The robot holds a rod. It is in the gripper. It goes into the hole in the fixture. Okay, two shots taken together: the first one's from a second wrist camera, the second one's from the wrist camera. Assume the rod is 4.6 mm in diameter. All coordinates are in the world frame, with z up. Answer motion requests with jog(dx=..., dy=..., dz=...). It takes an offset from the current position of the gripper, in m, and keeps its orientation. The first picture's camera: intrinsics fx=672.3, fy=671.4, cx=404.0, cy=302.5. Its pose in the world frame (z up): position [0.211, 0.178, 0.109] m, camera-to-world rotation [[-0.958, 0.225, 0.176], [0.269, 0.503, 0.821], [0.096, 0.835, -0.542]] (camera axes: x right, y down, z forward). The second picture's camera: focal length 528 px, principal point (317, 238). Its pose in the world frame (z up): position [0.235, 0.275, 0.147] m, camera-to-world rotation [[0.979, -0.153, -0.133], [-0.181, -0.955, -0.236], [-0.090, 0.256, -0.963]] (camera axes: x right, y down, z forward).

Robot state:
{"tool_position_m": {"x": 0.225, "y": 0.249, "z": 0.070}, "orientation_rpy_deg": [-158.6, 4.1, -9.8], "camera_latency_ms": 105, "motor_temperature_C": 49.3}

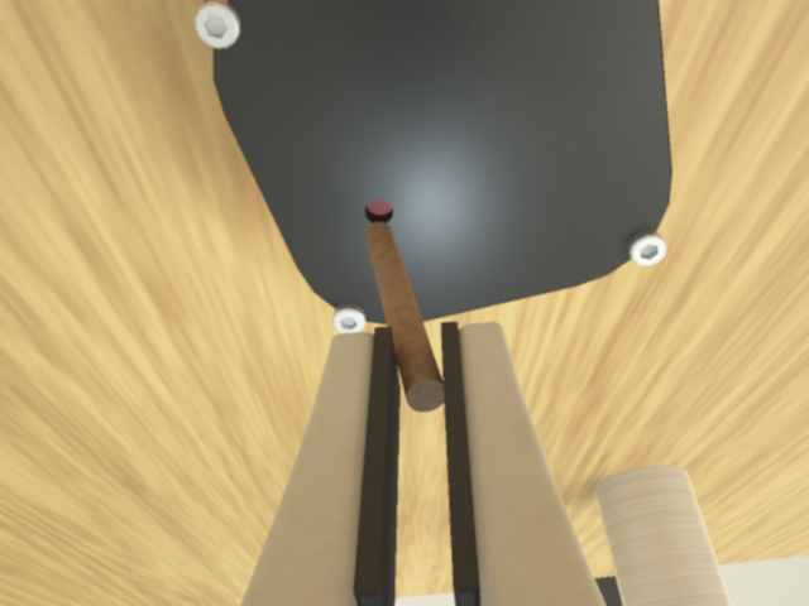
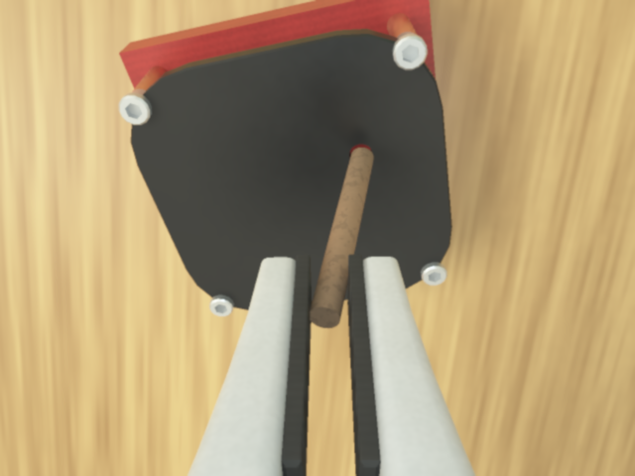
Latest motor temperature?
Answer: 49.3 C
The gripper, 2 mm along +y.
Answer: jog(dx=0.000, dy=0.002, dz=0.000)
